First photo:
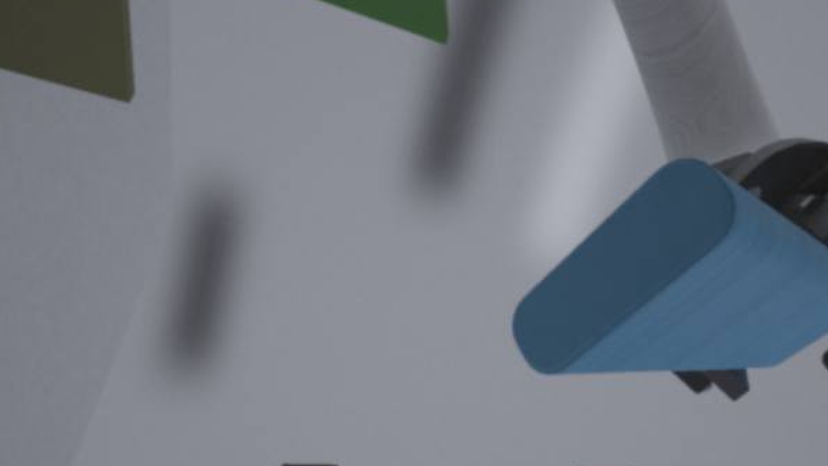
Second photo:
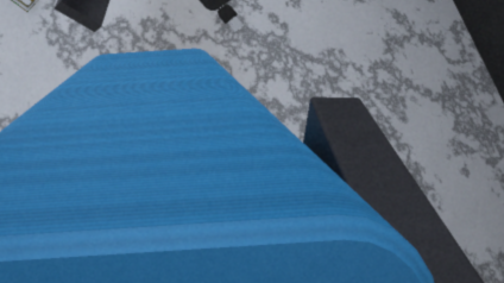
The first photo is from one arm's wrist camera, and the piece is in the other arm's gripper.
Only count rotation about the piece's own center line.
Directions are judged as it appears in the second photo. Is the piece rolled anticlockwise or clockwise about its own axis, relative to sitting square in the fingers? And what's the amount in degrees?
4 deg anticlockwise
